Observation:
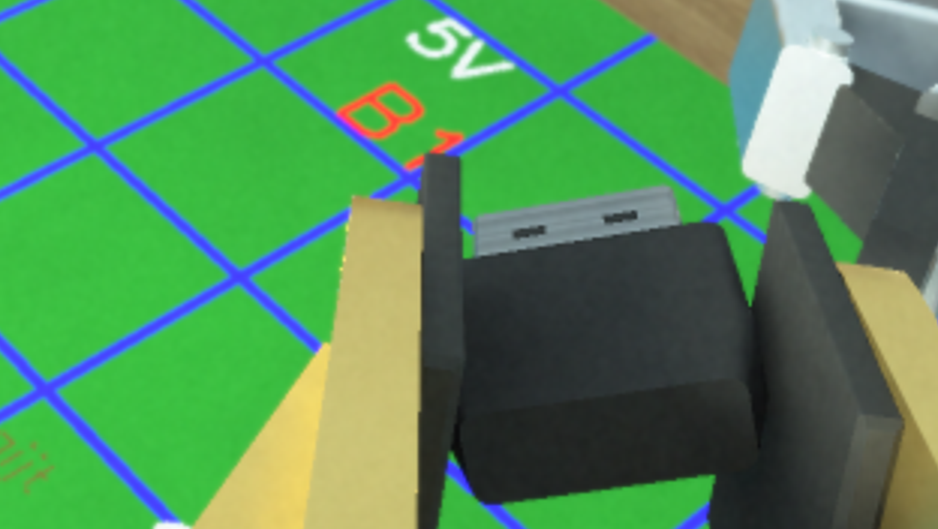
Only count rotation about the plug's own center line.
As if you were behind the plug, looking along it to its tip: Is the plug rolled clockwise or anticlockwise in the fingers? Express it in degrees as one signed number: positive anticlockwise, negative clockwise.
+19

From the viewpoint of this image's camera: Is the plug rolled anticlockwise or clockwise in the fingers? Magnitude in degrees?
Anticlockwise, 19°

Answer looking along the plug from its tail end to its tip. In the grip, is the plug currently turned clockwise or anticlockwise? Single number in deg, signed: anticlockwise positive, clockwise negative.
+19
